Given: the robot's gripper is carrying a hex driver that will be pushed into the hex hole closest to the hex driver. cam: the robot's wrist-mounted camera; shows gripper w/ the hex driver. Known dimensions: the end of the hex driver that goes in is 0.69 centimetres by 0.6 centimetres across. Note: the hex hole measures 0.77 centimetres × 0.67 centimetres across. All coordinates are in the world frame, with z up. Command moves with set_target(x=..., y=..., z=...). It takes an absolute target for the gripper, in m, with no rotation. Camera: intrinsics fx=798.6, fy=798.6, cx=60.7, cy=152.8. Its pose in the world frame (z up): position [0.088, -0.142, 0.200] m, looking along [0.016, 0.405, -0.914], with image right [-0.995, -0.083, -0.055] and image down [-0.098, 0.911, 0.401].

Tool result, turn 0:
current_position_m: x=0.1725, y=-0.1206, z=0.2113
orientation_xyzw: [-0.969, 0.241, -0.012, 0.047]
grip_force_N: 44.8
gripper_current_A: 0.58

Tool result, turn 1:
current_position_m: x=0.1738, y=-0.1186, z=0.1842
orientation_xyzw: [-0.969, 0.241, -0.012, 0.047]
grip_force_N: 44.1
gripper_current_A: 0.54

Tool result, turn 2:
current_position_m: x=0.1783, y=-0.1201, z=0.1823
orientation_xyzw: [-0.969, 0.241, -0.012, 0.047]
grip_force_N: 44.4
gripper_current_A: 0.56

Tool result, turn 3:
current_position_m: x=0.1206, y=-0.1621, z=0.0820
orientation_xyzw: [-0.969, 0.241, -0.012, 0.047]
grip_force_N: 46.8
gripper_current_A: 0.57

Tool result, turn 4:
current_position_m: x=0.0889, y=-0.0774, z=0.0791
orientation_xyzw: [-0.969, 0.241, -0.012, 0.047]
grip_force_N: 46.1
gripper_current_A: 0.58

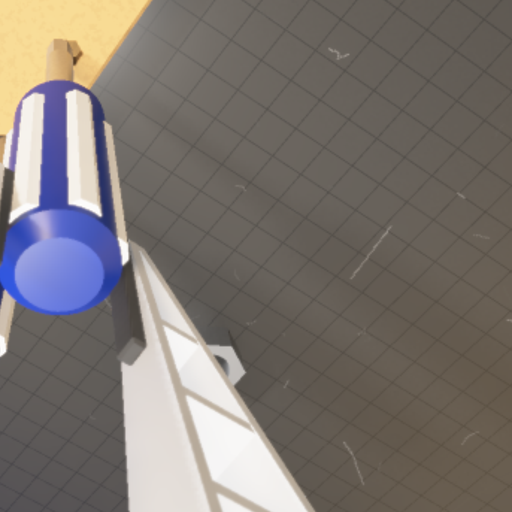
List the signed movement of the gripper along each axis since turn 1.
x=-0.0849, y=0.0412, z=-0.1051
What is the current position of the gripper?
x=0.0889, y=-0.0774, z=0.0791
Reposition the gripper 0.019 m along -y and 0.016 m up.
set_target(x=0.0889, y=-0.0964, z=0.0951)
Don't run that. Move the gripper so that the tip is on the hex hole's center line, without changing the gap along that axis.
set_target(x=0.0865, y=-0.0764, z=0.0791)
